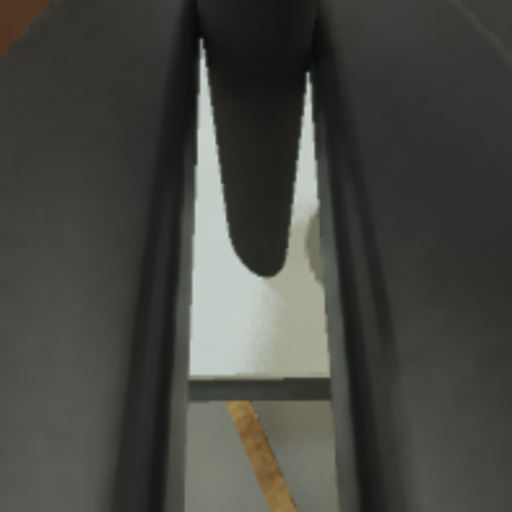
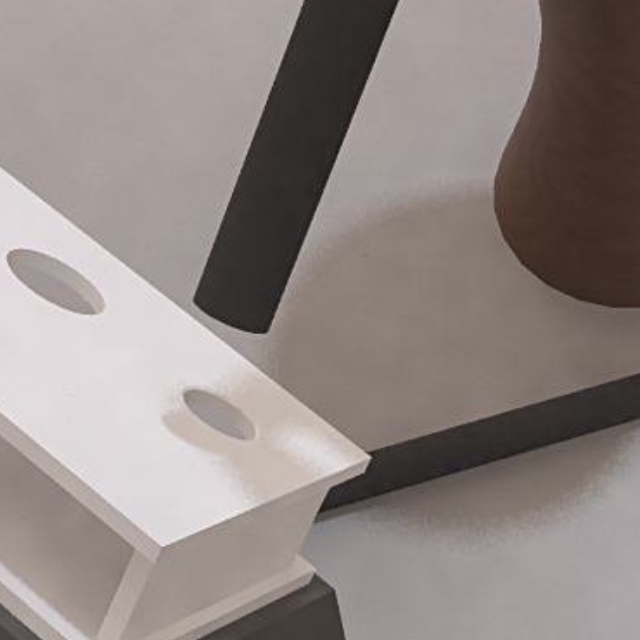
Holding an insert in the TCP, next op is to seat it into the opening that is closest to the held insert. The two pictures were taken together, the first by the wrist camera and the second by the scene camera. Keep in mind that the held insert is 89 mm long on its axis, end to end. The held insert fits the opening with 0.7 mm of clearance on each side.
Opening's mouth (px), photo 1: (336, 245)
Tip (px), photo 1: (257, 235)
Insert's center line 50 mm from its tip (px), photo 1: (255, 108)
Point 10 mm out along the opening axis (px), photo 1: (341, 234)
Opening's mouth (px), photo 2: (220, 412)
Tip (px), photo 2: (230, 314)
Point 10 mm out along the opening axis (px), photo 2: (248, 350)
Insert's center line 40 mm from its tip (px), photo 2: (345, 17)
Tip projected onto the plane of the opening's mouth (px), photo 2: (177, 435)
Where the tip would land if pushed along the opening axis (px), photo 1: (257, 256)

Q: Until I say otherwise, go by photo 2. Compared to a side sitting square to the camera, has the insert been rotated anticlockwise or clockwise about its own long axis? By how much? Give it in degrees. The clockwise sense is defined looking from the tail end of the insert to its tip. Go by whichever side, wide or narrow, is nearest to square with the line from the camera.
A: Clockwise, 10°

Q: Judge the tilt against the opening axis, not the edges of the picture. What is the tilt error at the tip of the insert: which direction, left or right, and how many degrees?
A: Right, 2°

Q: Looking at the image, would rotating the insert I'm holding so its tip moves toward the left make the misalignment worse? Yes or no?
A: No

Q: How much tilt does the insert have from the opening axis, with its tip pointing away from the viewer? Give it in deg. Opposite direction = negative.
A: -1

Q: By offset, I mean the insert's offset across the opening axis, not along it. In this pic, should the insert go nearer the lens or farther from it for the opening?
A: Farther

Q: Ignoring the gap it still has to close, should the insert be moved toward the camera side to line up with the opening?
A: No

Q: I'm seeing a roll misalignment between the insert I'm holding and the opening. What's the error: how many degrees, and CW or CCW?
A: 21° CCW

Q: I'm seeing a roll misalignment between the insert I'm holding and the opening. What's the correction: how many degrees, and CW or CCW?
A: 21° CW

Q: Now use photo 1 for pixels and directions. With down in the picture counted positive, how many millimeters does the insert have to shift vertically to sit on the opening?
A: -1.4 mm

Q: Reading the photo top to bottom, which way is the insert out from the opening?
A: Toward the bottom

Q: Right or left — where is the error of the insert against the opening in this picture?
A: Left
